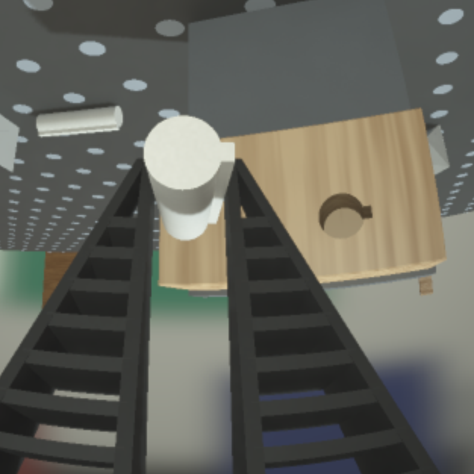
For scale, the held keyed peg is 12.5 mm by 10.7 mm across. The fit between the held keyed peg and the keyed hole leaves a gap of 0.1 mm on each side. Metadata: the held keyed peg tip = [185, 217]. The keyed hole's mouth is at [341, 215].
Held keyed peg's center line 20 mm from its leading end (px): [184, 198]
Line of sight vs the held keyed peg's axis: 11 degrees

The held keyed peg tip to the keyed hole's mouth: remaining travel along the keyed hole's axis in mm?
Unclear from nearly end-on: roughly 3 to 15 mm. A side view would settle it.
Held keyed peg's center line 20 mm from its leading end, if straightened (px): [150, 198]
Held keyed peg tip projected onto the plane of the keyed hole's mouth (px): [198, 224]

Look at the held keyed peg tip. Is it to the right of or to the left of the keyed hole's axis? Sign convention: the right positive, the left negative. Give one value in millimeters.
-35.1

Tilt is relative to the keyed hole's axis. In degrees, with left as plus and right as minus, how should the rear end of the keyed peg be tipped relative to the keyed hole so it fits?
+19°

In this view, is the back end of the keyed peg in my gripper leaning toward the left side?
No
